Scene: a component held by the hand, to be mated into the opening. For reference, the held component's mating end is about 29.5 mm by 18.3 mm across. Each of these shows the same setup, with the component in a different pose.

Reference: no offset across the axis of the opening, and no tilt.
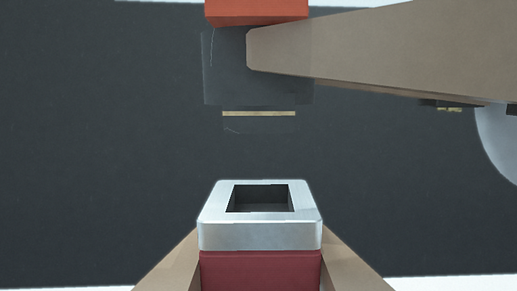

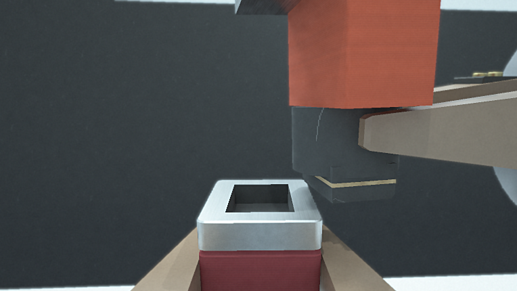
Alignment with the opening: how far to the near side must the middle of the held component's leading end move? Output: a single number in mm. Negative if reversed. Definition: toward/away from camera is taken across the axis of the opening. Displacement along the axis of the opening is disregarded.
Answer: 3.3
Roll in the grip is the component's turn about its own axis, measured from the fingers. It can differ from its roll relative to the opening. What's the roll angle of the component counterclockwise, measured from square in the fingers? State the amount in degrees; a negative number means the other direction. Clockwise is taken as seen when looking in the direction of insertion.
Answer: 0
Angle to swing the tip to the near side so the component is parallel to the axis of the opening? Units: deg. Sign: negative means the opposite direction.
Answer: -1
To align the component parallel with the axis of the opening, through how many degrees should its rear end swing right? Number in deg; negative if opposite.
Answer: 2
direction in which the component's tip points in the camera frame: [0.03, 0.97, 0.26]

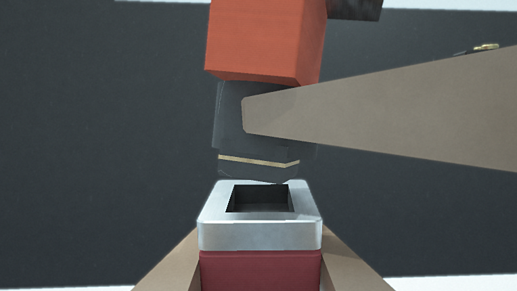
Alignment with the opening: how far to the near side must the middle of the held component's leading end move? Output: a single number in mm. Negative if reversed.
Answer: 0.0
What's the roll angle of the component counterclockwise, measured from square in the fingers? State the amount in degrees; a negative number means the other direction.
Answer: 0
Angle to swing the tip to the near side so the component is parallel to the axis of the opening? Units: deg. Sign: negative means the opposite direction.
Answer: -7
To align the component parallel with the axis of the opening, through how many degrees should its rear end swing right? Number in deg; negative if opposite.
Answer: -7
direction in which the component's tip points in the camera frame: [-0.12, 0.98, 0.15]

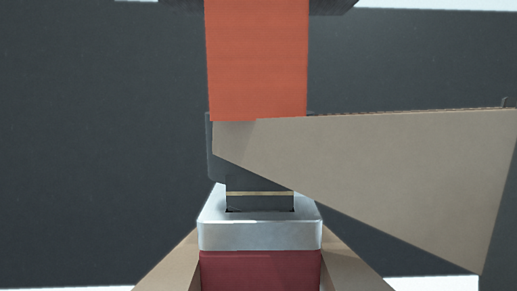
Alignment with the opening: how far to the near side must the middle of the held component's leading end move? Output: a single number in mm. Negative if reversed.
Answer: 0.0
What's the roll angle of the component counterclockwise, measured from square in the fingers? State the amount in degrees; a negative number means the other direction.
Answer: 30
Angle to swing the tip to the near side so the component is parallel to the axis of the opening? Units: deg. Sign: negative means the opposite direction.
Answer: 1
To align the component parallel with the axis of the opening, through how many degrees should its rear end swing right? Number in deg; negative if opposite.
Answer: 0
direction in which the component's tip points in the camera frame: [0.00, 0.96, 0.29]

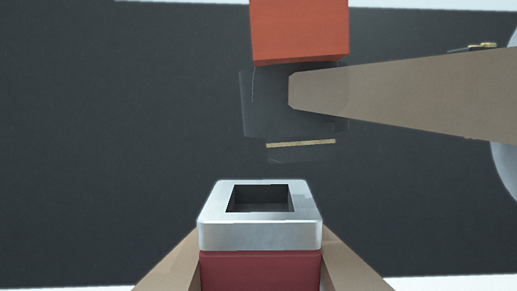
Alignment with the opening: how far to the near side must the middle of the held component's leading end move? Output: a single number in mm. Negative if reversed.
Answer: 3.0
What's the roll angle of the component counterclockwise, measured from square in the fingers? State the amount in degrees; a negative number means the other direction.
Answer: 0
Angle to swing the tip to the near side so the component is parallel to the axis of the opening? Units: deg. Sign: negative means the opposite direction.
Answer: -2
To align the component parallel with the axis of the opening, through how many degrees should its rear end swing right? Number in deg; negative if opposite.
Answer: 4
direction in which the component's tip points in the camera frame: [0.07, 0.97, 0.24]

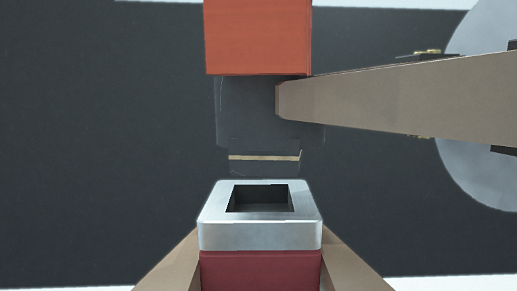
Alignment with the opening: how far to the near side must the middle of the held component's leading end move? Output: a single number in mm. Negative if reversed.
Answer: -1.2
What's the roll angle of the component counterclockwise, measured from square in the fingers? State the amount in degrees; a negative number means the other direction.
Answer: -21
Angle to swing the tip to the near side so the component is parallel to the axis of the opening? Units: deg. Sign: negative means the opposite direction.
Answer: 0
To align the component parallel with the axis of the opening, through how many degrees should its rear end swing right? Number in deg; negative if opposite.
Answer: 0
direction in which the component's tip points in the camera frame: [0.00, 0.96, 0.28]

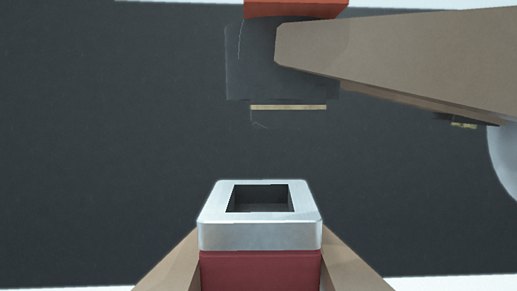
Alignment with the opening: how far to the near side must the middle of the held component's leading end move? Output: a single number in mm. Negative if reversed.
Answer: -2.9
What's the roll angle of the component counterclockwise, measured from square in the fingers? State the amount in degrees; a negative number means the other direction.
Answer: 3
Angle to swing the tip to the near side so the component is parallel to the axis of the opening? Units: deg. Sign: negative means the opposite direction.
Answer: -2
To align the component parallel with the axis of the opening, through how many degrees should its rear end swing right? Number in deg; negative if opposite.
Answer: 0
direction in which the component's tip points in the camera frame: [0.00, 0.97, 0.24]

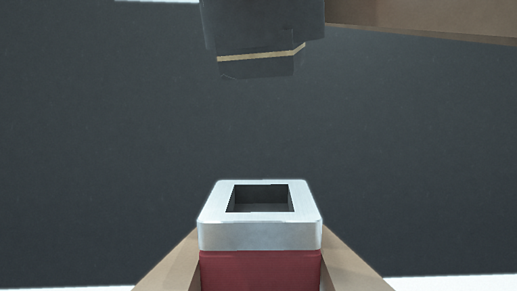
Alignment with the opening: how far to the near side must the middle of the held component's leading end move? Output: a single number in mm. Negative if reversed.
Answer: -2.7
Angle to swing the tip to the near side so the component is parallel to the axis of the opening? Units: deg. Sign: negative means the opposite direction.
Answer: 9
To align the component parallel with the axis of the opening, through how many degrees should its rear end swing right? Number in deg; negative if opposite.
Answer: 5
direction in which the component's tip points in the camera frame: [0.09, 0.90, 0.42]
